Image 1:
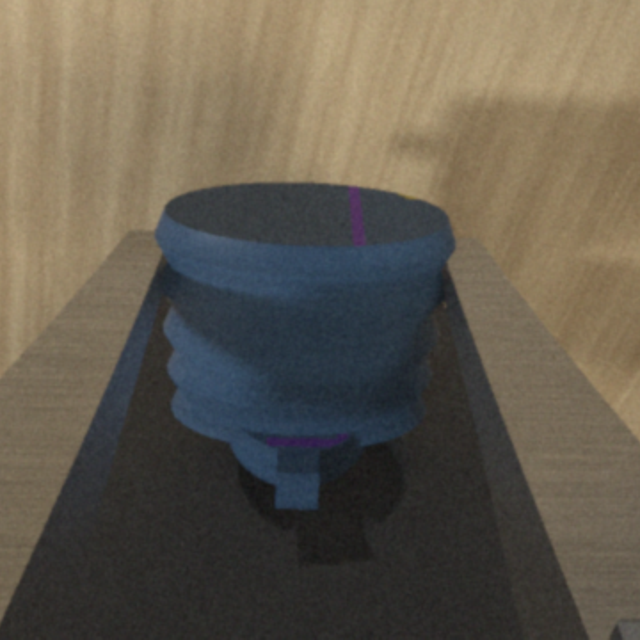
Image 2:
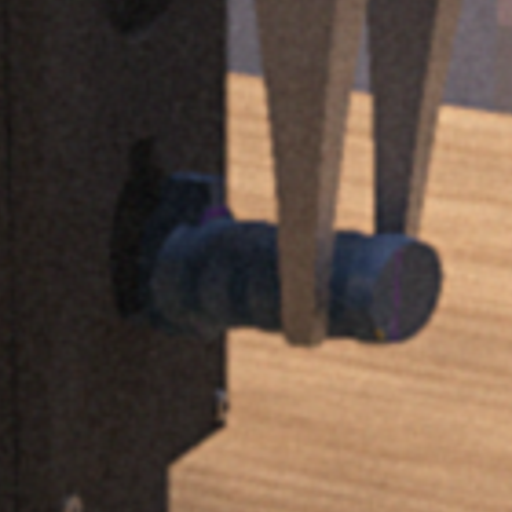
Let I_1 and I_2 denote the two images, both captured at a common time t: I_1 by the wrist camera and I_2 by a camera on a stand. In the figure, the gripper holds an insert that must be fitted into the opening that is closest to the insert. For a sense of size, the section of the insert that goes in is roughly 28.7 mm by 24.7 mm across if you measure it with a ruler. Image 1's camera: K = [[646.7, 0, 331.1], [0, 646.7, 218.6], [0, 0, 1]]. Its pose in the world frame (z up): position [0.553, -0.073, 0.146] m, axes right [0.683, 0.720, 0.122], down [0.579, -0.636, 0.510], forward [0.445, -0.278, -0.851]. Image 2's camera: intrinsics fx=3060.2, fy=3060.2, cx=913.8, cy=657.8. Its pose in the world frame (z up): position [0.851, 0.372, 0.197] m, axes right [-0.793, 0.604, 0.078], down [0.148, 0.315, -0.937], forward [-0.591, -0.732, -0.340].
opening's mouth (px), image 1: x=324, y=459
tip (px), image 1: x=298, y=430
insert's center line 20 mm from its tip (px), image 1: x=302, y=346
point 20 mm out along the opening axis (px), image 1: x=328, y=375
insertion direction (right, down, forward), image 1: [-0.04, 0.86, 0.51]
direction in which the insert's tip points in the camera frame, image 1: [-0.06, 0.86, 0.51]
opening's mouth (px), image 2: x=142, y=243
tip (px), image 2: x=165, y=265
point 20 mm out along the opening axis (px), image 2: x=250, y=255
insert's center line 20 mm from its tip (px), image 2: x=271, y=277
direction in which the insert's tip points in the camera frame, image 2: [-0.98, -0.12, 0.13]
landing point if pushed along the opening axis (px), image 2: x=151, y=263
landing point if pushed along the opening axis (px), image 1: x=298, y=440

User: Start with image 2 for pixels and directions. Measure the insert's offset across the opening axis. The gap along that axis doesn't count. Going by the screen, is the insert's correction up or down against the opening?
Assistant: The correction is up on the screen.

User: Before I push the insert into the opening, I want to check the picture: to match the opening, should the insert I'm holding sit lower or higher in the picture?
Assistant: higher

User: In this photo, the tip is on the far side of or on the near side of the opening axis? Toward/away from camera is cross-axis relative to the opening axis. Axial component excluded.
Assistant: far side

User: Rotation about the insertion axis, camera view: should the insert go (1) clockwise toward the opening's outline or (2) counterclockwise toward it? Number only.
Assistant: 2

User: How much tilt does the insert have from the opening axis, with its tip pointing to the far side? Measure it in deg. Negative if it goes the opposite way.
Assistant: 1

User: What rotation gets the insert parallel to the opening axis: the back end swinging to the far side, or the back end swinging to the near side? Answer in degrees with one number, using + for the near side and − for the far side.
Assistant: -1

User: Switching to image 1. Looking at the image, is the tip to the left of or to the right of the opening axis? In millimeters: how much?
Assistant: 5 mm left

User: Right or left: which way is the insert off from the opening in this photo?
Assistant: It's off to the left.
